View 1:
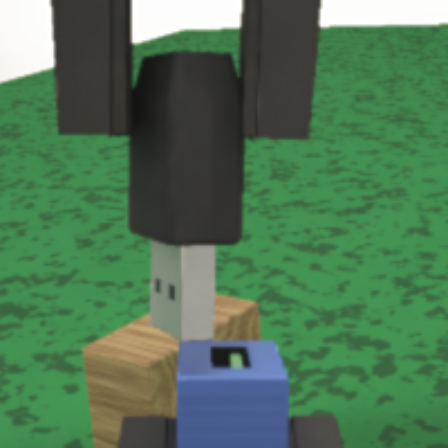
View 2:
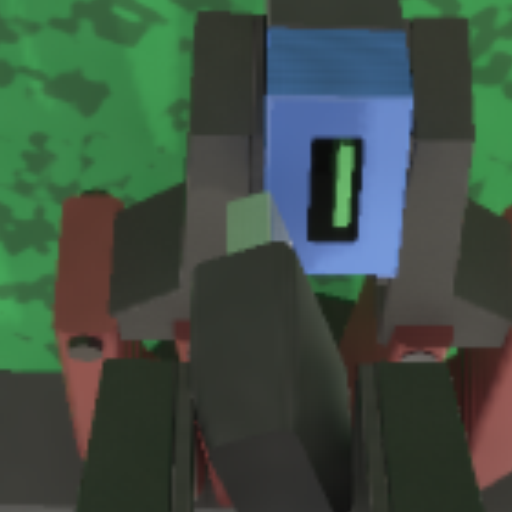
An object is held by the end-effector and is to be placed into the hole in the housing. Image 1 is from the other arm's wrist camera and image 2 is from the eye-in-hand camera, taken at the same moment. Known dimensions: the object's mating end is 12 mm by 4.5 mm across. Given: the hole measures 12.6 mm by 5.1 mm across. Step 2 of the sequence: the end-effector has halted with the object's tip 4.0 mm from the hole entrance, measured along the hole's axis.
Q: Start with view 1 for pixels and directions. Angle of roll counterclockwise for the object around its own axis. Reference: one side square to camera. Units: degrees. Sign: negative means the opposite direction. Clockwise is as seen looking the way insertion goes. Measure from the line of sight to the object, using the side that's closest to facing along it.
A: 20
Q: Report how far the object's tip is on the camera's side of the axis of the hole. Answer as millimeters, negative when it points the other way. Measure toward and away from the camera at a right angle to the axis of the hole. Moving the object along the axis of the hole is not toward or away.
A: 4
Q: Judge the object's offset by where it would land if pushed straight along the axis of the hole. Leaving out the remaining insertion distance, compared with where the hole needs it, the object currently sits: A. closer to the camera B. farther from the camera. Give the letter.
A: A
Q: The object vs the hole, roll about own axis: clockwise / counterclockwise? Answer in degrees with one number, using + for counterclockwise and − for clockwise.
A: 21
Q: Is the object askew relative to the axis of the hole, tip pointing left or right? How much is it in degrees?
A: left, 1 degree
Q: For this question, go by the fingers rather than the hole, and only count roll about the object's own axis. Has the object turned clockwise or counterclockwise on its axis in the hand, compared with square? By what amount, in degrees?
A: counterclockwise, 21 degrees
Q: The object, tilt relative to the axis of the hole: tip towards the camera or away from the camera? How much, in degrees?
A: 0 degrees
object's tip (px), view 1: [180, 332]
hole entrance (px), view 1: [229, 356]
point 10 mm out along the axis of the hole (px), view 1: [230, 281]
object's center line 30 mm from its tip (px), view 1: [185, 89]
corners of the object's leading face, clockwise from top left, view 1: [149, 324], [181, 323], [214, 341], [180, 343]
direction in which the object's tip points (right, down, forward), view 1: [-0.02, 0.98, 0.21]
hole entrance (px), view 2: [335, 191]
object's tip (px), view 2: [268, 243]
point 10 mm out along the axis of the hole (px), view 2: [338, 253]
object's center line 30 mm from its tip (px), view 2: [275, 461]
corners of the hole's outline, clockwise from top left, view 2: [311, 136], [365, 137], [357, 243], [306, 242]
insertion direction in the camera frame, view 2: [0.01, -0.60, 0.80]
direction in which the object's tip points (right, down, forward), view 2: [-0.01, -0.60, 0.80]
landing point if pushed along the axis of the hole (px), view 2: [268, 218]
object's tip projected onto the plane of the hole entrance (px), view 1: [181, 363]
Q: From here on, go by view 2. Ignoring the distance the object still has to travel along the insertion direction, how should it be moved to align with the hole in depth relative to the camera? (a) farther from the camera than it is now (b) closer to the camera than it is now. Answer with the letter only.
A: b
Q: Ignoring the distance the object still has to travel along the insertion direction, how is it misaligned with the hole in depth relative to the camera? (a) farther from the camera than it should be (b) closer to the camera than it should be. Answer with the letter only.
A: a
